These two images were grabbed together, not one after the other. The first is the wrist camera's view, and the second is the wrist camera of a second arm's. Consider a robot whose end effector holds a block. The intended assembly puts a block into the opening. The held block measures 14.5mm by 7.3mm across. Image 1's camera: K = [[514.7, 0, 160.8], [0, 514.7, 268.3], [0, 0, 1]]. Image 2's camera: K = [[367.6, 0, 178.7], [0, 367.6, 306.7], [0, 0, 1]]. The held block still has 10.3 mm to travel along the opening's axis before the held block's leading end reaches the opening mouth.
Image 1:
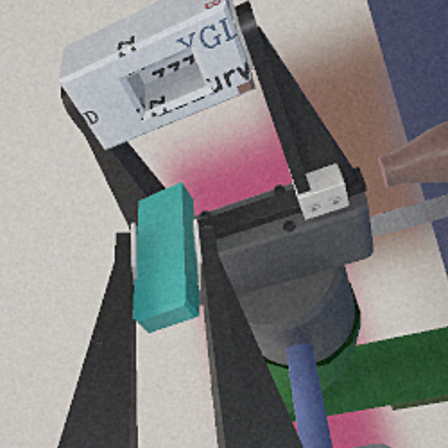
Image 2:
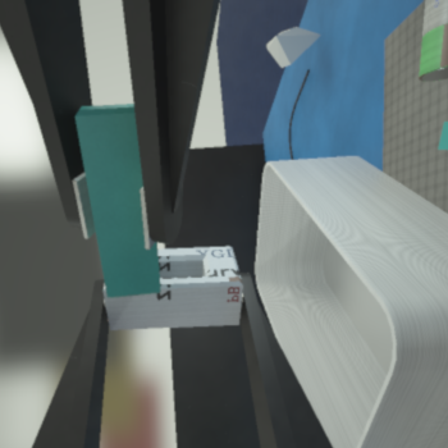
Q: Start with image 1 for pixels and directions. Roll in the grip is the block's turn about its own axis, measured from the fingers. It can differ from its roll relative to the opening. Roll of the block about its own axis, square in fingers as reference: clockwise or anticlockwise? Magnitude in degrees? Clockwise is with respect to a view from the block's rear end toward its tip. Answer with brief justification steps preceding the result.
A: Across its tip, its midline runs from (148, 206) to (184, 189)
Square in the fingers, that would run from (145, 198) to (187, 197)
So it's rolled about 27° anticlockwise
Answer: 27 deg anticlockwise
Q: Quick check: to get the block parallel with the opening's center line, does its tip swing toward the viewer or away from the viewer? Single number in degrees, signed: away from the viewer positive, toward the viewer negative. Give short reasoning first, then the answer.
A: Tip at (166, 198)
30 mm back along its center line: (166, 272)
If it were straight, that would be at (170, 276)
The difference has a component of 4.1 px toward the viewer
At about 2.43 px/mm, that's 4.1 / 2.43 = 1.7 mm
Its rear end leans asin(1.7 / 30) = 3° that way, so its tip points away from the viewer
Answer: -3
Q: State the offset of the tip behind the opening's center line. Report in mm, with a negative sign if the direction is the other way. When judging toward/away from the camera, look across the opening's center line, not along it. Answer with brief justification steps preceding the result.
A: Image 1: tip at (166, 198), opening at (167, 85)
Image 2: tip at (134, 290), opening at (178, 265)
Let g be the gap along the axis, d the offset away from image 1's camera, and s the offset to the right in image 1
s ≈ -2.2 mm
In image 1 it looks 31.6 mm out along the axis: 0.51 g + 0.86 d + 0.01 s = 31.6
In image 2 it looks -6.5 mm out along the axis: 0.84 g - 0.51 d - 0.19 s = -6.5
Solving: g = 10.4 mm, d = 30.6 mm
Answer: 30.6
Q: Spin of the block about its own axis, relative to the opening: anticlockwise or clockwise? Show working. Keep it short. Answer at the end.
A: Across its tip, its midline runs from (148, 206) to (184, 189)
Matched to the opening, that would run from (147, 204) to (185, 191)
So it's rolled about 5° anticlockwise
Answer: Anticlockwise
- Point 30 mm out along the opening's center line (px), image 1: (171, 156)
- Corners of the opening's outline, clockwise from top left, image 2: (152, 258), (203, 256), (205, 273), (152, 275)
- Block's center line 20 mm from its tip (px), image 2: (125, 222)
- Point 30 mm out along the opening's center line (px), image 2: (176, 182)
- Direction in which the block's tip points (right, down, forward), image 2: [0.03, 0.81, 0.58]
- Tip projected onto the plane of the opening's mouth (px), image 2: (137, 318)
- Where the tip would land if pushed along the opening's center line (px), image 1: (164, 175)
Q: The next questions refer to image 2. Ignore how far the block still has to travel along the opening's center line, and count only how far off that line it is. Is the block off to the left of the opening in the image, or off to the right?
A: It's off to the left.
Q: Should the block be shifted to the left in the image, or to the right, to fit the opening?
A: It should be shifted to the right.
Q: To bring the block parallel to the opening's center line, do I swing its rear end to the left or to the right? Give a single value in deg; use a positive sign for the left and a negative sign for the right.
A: 0
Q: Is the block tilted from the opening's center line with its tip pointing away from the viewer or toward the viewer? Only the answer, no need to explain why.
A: Toward
